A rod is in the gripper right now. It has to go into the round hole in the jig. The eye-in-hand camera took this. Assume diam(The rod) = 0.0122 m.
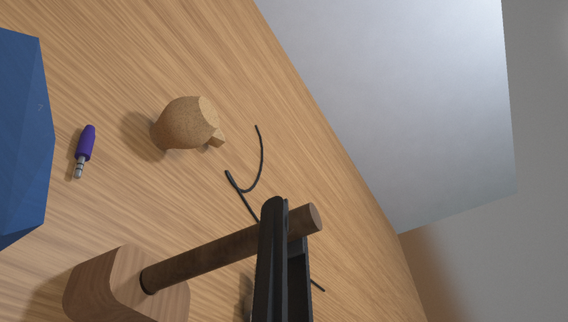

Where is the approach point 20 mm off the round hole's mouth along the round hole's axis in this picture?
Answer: (183, 268)

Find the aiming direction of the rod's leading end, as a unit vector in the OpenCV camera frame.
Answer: [-0.88, 0.39, 0.28]

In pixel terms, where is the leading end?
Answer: (151, 279)

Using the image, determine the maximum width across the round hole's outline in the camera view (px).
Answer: 27

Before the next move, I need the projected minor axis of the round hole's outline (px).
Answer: 18

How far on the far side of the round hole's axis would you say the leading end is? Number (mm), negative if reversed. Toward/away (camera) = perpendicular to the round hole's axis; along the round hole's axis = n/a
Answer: -1.5

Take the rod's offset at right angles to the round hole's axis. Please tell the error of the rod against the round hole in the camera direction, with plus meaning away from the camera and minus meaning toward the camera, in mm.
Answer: -1.5 mm

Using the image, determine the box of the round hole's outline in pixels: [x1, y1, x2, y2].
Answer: [140, 268, 159, 294]

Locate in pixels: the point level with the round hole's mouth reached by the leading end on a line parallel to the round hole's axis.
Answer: (147, 280)

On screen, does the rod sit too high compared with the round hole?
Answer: Yes

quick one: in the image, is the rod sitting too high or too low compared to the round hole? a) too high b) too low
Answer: a

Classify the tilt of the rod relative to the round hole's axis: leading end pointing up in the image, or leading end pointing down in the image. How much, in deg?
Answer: 0 degrees

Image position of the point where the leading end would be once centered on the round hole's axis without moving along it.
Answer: (153, 280)

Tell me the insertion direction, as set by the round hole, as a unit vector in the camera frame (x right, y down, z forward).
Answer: [-0.88, 0.39, 0.28]

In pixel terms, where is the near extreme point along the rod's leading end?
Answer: (142, 282)

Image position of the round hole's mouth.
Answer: (150, 281)

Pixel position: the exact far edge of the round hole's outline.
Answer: (158, 278)
